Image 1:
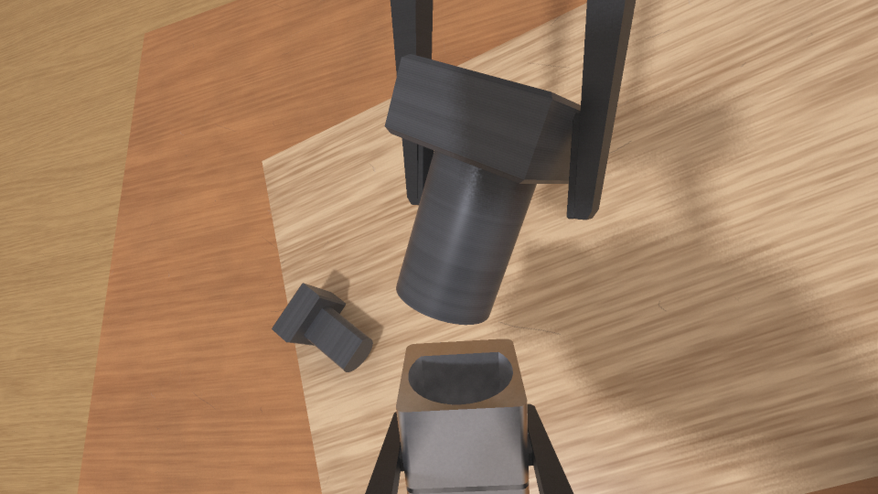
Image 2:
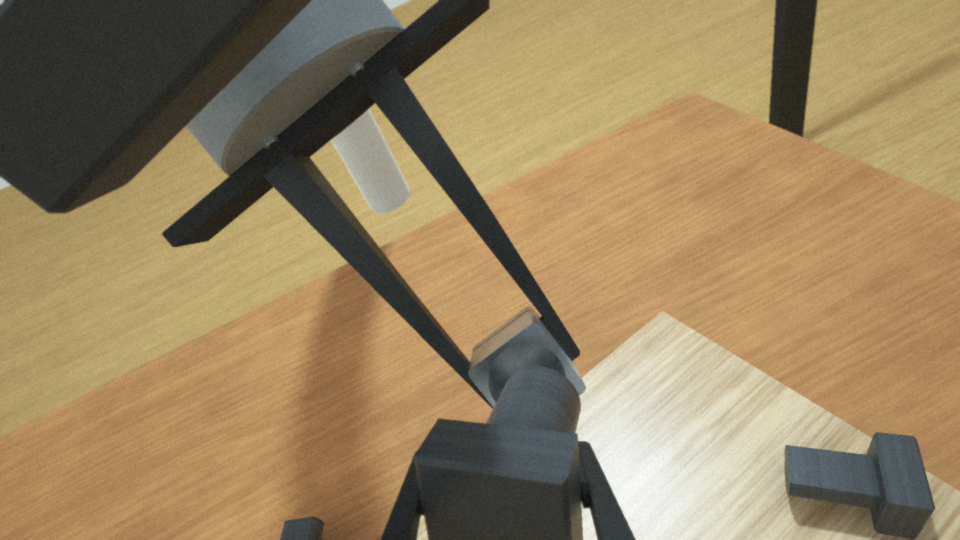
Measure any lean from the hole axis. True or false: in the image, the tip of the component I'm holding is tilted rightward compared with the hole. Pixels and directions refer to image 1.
False
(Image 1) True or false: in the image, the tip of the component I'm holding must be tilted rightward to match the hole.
True
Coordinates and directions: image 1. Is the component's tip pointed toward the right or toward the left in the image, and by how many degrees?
Toward the left, 21°
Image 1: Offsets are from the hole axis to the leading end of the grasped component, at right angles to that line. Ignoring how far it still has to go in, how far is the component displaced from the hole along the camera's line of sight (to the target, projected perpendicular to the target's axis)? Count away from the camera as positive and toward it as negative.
+2 mm
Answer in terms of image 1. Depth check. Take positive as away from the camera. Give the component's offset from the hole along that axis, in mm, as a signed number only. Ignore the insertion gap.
+2
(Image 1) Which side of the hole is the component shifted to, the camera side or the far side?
The far side, 2 mm.
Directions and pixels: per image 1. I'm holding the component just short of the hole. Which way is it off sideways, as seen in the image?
Left.
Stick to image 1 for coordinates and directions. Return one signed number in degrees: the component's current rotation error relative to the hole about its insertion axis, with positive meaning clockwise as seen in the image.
34
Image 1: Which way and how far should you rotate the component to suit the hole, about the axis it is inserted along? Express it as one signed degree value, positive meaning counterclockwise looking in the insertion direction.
+34°
